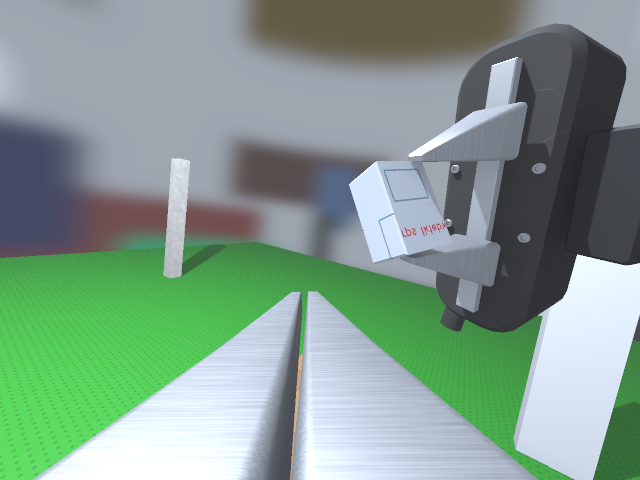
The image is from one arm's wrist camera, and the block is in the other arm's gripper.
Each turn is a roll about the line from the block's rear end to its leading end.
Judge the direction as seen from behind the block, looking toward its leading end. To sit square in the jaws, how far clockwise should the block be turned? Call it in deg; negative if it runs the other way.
-29
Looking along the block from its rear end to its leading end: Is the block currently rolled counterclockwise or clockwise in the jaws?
Clockwise
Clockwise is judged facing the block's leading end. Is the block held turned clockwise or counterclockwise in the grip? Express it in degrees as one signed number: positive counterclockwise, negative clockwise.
+29
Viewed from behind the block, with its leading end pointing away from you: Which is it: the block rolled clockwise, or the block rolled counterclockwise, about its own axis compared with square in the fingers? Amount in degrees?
29 degrees clockwise
